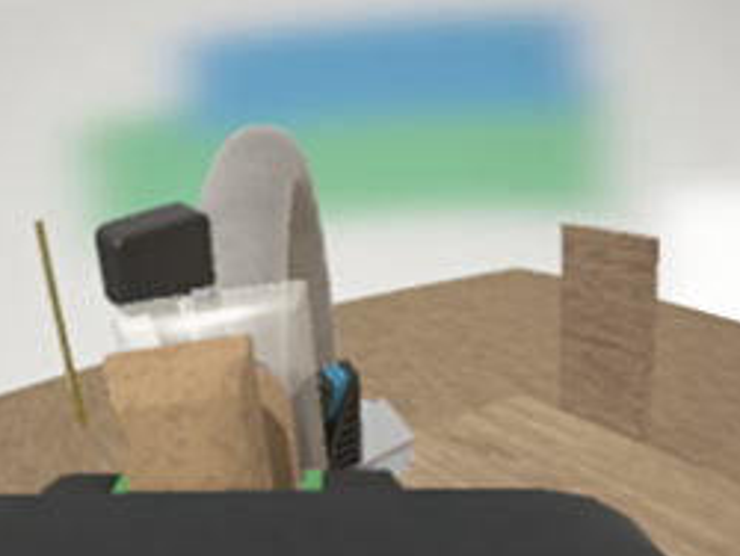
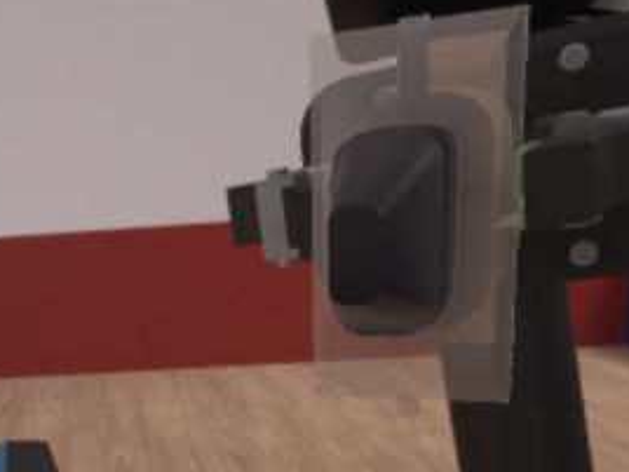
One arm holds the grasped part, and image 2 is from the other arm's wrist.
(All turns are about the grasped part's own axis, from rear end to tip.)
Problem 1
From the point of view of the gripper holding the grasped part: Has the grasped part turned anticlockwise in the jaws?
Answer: yes
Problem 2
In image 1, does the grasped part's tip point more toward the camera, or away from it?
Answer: away
